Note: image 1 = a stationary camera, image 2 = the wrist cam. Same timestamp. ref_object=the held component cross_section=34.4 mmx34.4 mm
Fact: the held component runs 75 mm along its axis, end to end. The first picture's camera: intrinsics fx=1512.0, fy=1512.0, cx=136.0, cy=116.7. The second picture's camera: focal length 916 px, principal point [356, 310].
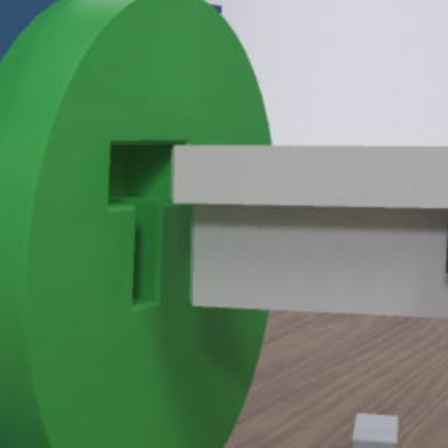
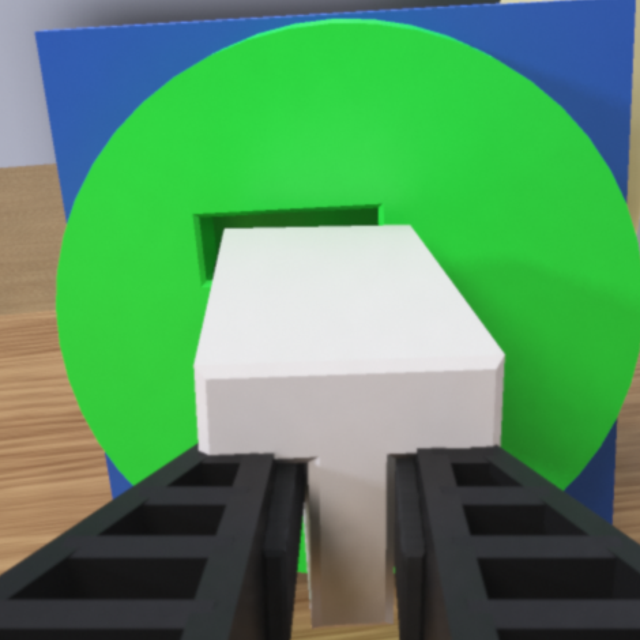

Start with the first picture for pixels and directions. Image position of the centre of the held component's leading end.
[197, 226]
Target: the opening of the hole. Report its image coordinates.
[149, 224]
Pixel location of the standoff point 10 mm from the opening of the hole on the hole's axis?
[189, 227]
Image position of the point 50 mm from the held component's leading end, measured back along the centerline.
[421, 232]
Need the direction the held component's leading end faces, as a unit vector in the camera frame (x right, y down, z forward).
[-0.92, 0.00, 0.40]
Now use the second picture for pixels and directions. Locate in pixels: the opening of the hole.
[295, 299]
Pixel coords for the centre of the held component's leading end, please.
[319, 313]
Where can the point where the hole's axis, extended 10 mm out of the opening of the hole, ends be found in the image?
[291, 316]
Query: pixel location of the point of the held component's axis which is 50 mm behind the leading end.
[337, 418]
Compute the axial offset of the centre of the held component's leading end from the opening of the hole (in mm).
9 mm
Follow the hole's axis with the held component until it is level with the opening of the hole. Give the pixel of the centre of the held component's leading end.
[320, 297]
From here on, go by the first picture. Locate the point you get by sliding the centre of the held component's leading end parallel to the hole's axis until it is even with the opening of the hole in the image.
[160, 223]
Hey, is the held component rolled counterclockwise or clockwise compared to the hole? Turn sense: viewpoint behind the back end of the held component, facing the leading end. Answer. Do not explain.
clockwise
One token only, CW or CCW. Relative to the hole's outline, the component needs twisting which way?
CCW
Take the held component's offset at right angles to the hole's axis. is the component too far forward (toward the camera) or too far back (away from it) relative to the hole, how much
too far back, 5 mm
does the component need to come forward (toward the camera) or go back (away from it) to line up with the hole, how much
forward, 5 mm
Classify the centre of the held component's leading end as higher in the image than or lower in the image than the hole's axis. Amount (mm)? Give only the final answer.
0 mm
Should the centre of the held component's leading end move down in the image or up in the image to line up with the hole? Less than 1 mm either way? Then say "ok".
ok
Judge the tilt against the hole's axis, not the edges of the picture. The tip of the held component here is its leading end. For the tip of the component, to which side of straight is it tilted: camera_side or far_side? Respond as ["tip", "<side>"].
["tip", "camera_side"]
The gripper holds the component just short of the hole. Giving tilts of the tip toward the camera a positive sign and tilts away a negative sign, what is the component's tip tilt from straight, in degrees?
+5°
